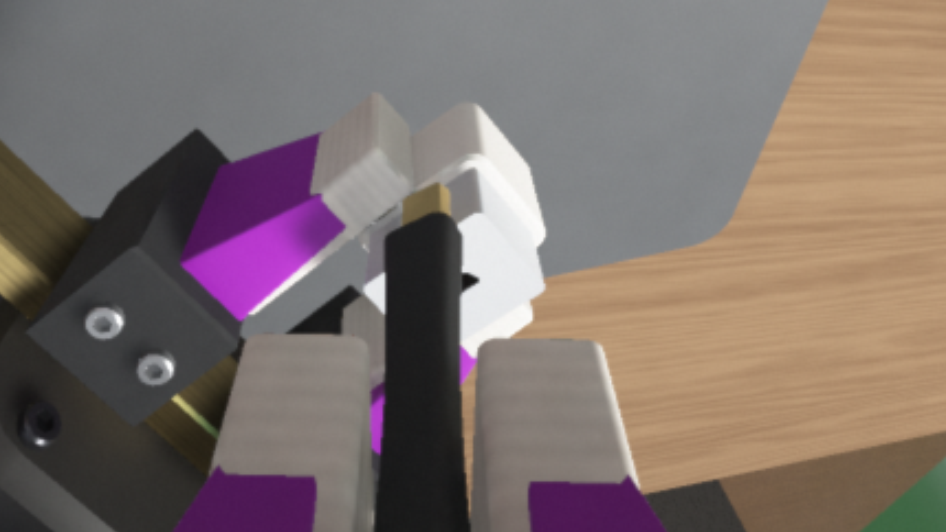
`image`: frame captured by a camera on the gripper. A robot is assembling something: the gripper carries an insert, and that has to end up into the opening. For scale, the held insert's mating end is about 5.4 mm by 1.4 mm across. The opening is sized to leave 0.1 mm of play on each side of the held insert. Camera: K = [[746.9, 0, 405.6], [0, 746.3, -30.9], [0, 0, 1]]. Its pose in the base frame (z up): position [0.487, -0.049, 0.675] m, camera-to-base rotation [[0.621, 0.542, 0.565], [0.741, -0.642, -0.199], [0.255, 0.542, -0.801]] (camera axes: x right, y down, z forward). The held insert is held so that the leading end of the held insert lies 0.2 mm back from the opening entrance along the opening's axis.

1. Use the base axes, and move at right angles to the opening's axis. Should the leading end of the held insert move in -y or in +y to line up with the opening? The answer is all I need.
-y

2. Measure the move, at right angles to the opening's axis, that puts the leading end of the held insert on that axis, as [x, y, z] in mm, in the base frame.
[10.0, -5.3, 4.5]

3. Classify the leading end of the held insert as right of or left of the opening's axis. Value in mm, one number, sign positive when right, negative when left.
-2.9

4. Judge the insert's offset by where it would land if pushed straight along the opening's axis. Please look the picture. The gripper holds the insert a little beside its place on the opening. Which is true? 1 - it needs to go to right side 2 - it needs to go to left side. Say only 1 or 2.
1

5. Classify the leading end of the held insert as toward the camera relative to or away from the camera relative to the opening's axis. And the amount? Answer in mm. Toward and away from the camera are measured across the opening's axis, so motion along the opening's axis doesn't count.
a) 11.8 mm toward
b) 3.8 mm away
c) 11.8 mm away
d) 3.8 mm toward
a

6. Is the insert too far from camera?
No

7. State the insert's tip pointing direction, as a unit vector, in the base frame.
[0.42, -0.01, -0.91]
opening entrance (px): [453, 288]
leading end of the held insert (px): [423, 195]
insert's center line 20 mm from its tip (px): [422, 334]
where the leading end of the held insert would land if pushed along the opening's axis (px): [423, 194]
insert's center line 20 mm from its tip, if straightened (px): [423, 336]
